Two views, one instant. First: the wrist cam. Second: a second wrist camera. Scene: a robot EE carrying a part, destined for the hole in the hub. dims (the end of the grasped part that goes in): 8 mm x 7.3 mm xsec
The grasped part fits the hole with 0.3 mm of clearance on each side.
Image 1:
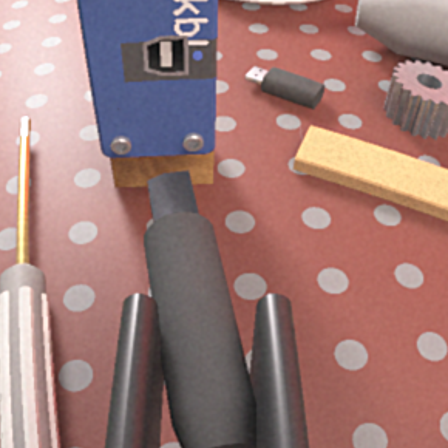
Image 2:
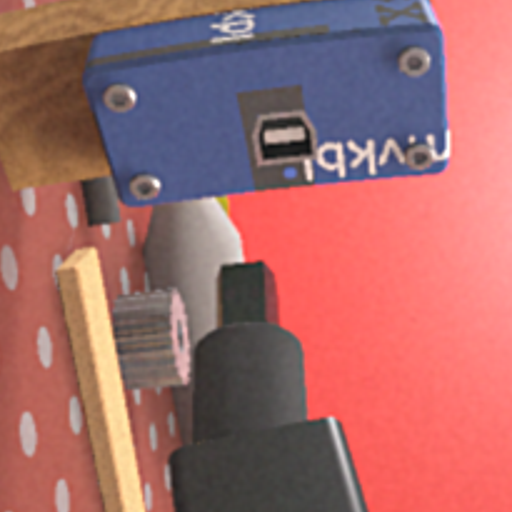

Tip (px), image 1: x=168, y=188
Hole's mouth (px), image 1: x=166, y=56
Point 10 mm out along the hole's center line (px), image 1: x=165, y=81
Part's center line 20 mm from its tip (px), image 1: x=186, y=277
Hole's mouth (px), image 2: x=284, y=137
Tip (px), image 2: x=246, y=278
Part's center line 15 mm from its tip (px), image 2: x=249, y=369
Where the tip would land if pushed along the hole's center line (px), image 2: x=244, y=145
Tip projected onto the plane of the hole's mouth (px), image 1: x=169, y=81
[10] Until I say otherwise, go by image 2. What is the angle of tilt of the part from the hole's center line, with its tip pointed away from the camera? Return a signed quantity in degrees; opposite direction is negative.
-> -8
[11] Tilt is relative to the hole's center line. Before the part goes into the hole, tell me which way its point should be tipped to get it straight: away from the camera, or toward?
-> Away
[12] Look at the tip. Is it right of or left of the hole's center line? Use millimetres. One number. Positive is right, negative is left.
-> -6.6
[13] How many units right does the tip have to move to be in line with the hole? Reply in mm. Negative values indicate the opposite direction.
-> 6.6
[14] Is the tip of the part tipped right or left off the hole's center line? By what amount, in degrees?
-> 1 degree left
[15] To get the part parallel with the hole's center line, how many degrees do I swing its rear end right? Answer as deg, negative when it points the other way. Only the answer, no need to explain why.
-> -1
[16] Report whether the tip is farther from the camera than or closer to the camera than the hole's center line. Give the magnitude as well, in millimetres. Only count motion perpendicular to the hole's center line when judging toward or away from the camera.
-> 1.1 mm farther
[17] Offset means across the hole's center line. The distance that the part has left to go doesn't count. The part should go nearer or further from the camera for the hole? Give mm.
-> Nearer, 1.1 mm.
